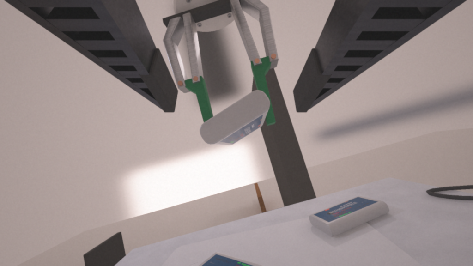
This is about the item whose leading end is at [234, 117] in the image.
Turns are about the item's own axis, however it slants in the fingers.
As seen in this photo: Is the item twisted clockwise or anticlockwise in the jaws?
anticlockwise
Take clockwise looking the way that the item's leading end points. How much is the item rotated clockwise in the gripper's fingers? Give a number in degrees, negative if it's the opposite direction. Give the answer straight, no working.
18
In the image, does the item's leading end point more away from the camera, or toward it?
toward
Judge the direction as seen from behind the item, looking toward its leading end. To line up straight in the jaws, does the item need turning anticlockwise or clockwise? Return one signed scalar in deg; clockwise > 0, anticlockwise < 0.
-18
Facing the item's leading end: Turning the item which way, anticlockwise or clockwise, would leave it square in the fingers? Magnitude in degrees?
18 degrees clockwise
